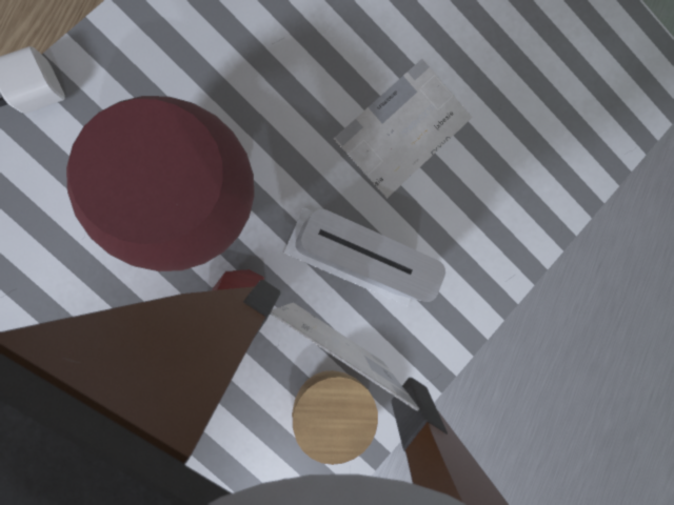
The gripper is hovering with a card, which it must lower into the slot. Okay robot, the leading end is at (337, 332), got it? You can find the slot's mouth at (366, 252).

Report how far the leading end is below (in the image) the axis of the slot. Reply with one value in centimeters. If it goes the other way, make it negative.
4.09
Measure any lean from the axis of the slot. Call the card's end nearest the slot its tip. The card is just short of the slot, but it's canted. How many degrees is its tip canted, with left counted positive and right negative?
-8°
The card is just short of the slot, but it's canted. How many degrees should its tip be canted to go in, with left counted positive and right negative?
+8°
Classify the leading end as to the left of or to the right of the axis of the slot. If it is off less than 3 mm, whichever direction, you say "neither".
left
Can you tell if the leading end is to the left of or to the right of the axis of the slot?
left
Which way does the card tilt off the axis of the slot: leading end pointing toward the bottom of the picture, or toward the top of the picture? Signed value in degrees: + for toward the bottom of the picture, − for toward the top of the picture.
4
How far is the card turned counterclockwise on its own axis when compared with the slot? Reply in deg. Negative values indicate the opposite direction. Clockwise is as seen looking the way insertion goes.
-10
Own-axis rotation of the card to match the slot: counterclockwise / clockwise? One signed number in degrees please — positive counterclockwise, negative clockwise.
10
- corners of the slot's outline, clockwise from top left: (320, 228), (412, 269), (410, 275), (318, 234)
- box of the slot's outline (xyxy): [318, 228, 412, 275]
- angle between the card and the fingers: 14°
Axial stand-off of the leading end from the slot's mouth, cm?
Hard to tell from nearly end-on: roughly 0.90 to 3.30 cm. A look from the side would settle it.
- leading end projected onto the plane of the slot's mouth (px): (333, 328)
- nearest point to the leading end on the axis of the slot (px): (372, 251)
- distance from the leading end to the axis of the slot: 4.47 cm
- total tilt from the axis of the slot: 9°
